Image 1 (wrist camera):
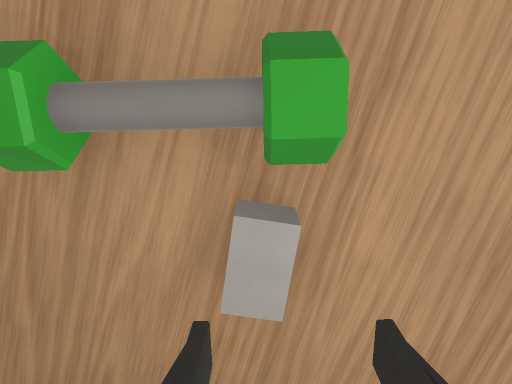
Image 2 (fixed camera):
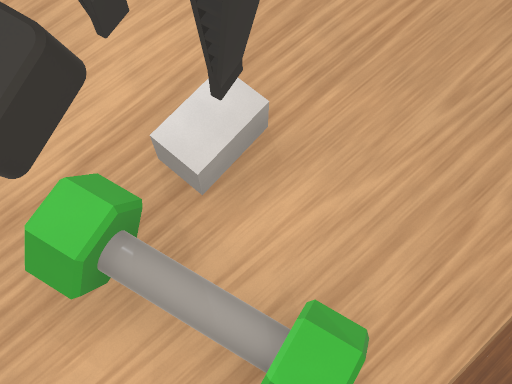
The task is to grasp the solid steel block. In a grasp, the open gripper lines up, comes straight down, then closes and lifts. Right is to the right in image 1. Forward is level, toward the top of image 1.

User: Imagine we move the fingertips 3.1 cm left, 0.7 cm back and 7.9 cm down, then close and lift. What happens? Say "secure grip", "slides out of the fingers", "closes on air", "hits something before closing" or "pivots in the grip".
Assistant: hits something before closing

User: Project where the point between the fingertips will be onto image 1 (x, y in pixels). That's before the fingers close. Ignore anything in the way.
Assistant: (226, 257)
